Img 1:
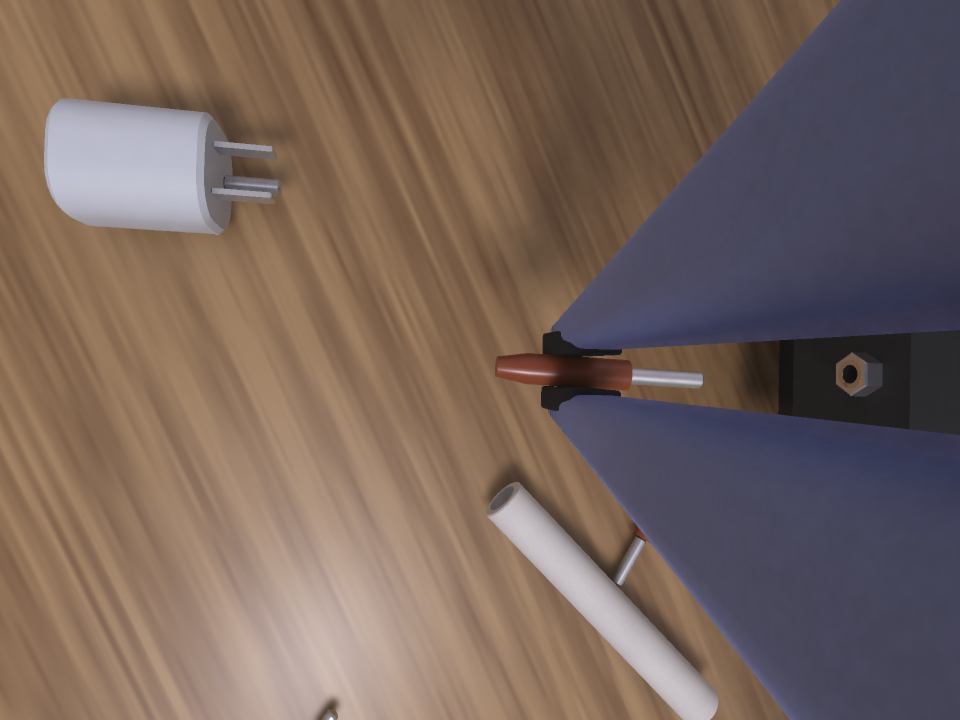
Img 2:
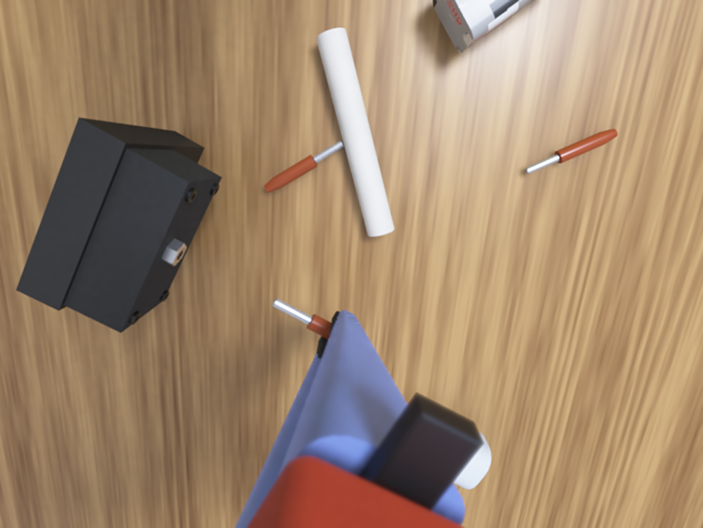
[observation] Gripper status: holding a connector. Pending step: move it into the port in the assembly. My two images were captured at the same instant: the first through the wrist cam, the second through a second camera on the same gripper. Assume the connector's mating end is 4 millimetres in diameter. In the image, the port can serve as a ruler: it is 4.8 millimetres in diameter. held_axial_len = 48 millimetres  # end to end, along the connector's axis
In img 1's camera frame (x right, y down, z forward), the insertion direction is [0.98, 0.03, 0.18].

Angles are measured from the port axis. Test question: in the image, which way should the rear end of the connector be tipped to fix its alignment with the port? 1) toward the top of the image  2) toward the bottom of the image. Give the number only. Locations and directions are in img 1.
2

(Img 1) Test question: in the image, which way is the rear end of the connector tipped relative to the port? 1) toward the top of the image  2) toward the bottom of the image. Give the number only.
1

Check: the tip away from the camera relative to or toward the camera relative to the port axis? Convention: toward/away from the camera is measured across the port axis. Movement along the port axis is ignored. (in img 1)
toward

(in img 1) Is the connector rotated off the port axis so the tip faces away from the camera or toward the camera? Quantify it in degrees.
5° toward

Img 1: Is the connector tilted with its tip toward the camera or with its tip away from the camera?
It's tilted 5° with its tip toward the camera.
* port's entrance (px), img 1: (849, 374)
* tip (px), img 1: (701, 380)
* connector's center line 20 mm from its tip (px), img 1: (618, 374)
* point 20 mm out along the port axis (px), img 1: (779, 371)
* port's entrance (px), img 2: (179, 255)
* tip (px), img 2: (273, 301)
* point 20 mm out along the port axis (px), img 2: (223, 278)
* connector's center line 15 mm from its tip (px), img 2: (304, 317)
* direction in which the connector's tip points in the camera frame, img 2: [-0.85, -0.49, -0.21]
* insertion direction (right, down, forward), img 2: [-0.87, -0.48, -0.13]
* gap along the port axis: 43.3 mm
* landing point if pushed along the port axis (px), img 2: (179, 251)
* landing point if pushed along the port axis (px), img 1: (860, 384)
